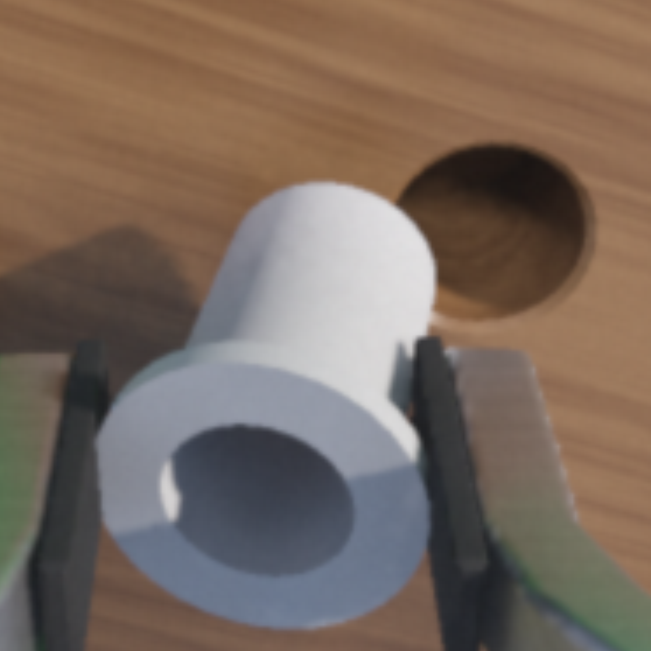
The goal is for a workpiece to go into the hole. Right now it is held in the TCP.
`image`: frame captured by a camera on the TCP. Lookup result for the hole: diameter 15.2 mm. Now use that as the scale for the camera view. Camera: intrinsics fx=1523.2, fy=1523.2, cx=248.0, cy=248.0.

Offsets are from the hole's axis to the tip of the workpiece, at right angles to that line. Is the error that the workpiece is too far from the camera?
No
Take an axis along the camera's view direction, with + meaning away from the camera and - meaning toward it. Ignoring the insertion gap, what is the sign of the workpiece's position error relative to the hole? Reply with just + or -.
-
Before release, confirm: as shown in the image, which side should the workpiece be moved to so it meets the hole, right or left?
Right
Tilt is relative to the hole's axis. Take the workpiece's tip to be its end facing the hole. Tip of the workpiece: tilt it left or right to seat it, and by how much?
Left by 13.0°
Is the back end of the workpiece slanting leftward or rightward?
It slants leftward.
